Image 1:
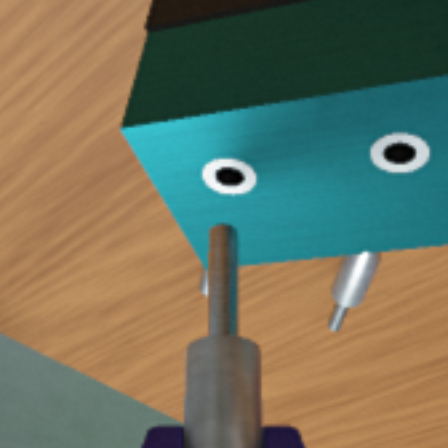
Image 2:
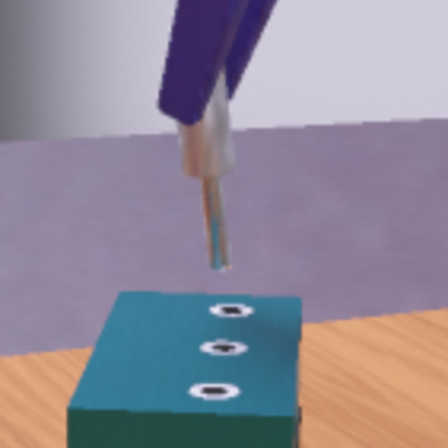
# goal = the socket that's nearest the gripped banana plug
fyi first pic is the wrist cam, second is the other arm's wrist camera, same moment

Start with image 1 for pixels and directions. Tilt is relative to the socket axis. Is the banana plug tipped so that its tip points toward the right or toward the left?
Its tip points toward the left.

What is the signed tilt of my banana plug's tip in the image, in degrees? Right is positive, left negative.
-7°

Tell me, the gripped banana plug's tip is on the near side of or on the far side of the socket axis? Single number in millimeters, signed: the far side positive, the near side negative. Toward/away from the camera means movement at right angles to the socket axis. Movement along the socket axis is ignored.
2.2

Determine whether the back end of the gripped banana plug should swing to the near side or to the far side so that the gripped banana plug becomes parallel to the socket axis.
near side
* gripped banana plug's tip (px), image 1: [223, 228]
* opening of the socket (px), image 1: [229, 176]
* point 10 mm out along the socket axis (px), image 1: [220, 232]
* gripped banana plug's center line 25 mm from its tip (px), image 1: [223, 405]
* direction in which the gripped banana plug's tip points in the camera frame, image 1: [0.00, -0.80, 0.61]
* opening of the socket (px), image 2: [231, 310]
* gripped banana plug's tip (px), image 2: [220, 267]
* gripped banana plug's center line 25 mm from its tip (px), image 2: [204, 131]
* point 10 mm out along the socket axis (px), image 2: [232, 256]
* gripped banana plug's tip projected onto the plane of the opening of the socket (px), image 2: [220, 309]
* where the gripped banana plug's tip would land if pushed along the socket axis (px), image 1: [229, 186]

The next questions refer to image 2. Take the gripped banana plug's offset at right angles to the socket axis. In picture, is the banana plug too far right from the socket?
No

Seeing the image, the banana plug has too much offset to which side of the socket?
The left
